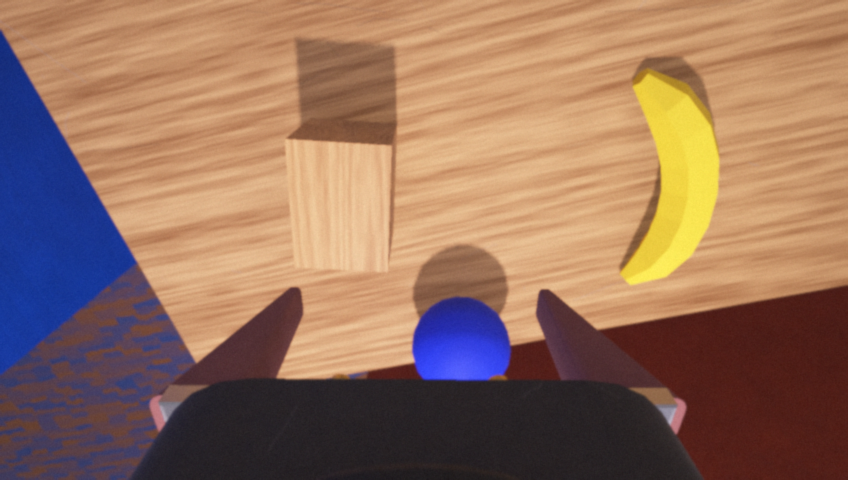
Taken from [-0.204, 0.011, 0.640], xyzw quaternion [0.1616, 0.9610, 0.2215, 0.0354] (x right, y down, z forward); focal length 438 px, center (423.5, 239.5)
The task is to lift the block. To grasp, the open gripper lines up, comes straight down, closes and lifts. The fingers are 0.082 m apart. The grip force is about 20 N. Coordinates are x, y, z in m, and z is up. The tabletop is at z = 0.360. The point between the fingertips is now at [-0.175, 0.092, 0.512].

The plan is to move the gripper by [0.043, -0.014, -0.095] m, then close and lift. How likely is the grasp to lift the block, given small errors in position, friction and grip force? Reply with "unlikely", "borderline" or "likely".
borderline

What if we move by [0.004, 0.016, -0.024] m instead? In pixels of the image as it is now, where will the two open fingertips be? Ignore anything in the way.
[325, 300] and [522, 302]

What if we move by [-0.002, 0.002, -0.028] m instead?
[326, 263] and [526, 265]

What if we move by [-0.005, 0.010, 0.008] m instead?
[323, 331] and [563, 333]

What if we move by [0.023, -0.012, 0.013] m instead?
[212, 314] and [469, 315]
